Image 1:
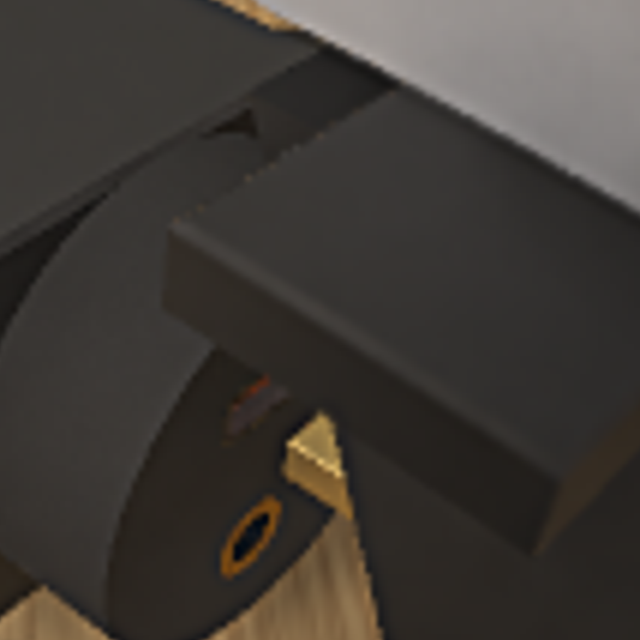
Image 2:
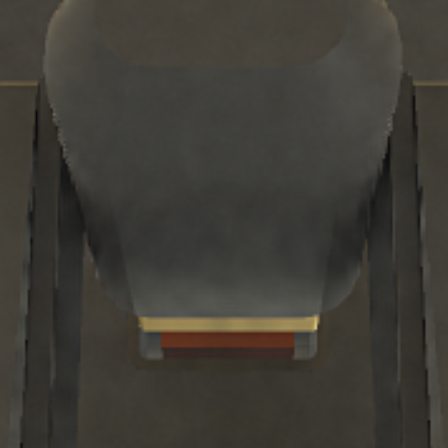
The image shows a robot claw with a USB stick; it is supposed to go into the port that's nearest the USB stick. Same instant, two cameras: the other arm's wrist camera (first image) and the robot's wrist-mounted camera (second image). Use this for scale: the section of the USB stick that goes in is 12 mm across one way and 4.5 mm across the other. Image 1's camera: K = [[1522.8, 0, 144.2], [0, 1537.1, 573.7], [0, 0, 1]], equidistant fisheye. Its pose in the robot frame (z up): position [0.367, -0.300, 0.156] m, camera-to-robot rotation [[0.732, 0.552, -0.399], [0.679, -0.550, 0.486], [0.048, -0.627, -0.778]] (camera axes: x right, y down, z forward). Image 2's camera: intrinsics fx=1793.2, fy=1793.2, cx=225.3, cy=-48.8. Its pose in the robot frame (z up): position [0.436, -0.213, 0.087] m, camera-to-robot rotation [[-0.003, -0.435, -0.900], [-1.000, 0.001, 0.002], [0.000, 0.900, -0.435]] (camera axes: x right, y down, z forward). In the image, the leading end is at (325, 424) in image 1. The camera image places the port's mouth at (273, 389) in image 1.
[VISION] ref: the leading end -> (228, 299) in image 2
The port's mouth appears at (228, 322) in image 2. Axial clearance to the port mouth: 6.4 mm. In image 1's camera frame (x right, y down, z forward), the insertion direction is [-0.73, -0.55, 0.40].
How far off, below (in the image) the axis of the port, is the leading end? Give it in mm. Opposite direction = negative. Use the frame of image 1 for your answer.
0.0

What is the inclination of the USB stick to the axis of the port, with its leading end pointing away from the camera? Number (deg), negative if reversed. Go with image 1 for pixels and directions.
0
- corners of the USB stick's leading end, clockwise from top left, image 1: (287, 440), (366, 375), (359, 409), (282, 474)
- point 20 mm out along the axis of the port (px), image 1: (442, 502)
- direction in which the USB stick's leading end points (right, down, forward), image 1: [-0.74, -0.55, 0.40]
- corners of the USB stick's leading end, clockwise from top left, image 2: (141, 267), (315, 267), (317, 332), (140, 332)
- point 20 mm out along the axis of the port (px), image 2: (227, 241)
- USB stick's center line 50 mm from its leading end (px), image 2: (221, 3)
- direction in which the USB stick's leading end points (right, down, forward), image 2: [0.01, 0.43, 0.90]
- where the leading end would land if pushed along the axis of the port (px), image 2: (228, 322)
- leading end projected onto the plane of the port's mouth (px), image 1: (272, 389)
